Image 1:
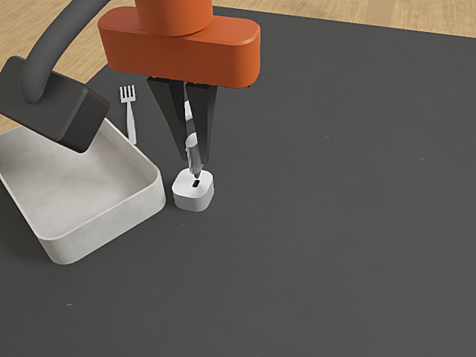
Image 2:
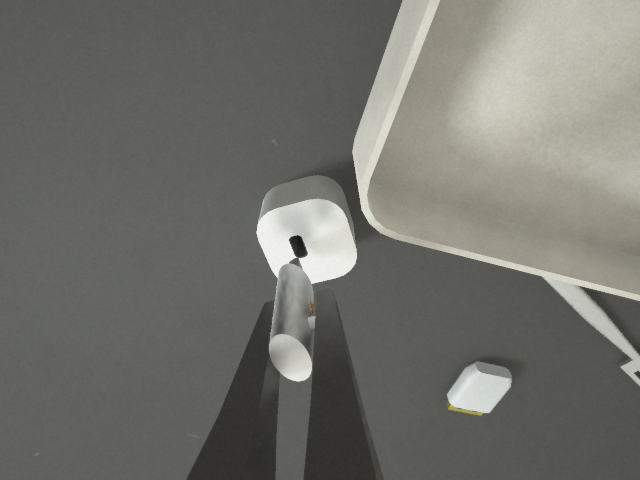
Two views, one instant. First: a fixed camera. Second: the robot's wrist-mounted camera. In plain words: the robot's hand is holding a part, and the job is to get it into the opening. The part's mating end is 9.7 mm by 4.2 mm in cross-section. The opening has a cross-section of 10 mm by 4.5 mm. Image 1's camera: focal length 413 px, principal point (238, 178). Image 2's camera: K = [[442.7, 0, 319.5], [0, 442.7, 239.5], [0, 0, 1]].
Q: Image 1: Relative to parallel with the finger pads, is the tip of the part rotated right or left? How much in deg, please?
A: 0 degrees
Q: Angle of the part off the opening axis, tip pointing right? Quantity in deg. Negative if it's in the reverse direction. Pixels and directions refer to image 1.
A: 0
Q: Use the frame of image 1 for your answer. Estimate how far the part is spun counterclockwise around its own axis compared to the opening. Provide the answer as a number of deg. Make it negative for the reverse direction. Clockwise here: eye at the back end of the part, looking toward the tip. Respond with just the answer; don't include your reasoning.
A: 0
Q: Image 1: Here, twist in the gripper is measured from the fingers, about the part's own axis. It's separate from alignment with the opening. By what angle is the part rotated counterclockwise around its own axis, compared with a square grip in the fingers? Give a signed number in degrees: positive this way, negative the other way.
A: 0
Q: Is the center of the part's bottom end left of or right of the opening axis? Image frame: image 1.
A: right
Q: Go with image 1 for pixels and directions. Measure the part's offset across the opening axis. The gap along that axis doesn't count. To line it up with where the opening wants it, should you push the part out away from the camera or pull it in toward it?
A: Pull in
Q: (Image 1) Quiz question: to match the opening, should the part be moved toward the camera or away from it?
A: Toward it
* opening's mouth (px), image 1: (196, 183)
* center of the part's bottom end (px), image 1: (197, 177)
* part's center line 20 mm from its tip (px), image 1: (195, 162)
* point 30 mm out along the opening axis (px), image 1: (192, 161)
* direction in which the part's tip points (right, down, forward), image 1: [0.02, 0.70, 0.72]
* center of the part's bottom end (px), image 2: (297, 263)
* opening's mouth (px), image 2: (298, 246)
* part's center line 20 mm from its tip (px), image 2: (295, 297)
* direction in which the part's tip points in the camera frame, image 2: [0.00, -0.55, 0.84]
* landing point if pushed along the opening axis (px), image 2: (298, 254)
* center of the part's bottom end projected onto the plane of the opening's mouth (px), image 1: (198, 181)
